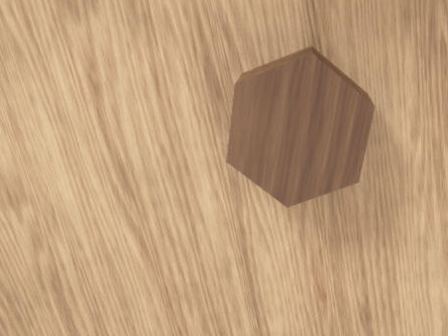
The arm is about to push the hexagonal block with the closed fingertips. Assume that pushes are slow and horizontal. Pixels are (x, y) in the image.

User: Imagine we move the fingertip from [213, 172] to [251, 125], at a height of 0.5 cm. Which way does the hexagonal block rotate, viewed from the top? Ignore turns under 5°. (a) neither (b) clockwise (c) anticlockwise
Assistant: b
